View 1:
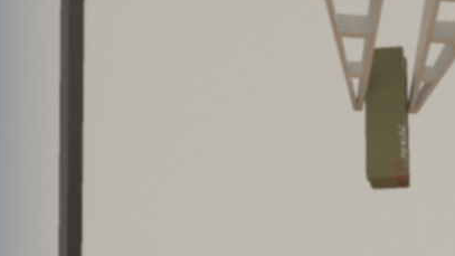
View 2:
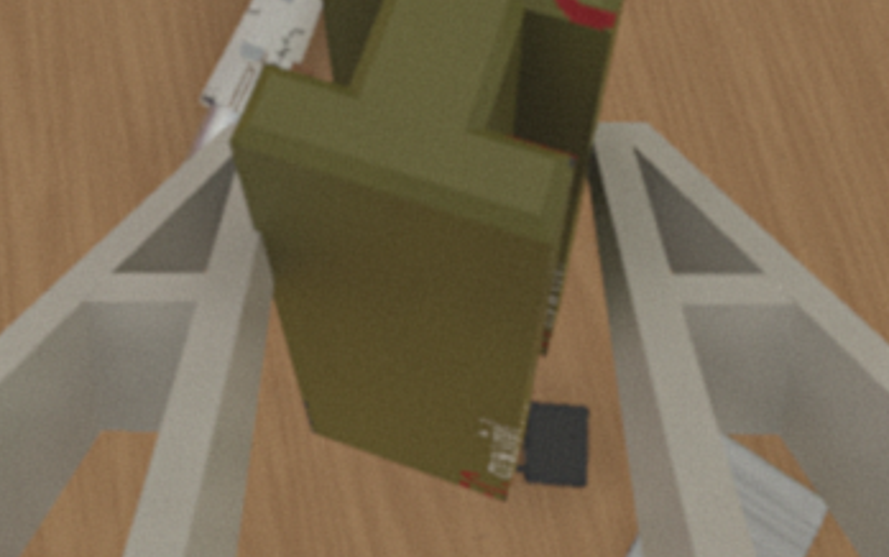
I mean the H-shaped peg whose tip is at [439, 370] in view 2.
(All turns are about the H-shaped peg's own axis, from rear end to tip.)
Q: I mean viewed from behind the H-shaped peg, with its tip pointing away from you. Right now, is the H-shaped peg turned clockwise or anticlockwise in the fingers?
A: Clockwise
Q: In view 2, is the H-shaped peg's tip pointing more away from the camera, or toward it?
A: Away
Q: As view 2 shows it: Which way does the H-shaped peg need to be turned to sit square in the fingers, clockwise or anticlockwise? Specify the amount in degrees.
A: 18° anticlockwise
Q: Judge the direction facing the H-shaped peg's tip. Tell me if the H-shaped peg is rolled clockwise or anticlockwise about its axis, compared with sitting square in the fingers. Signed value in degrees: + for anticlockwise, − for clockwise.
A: 18
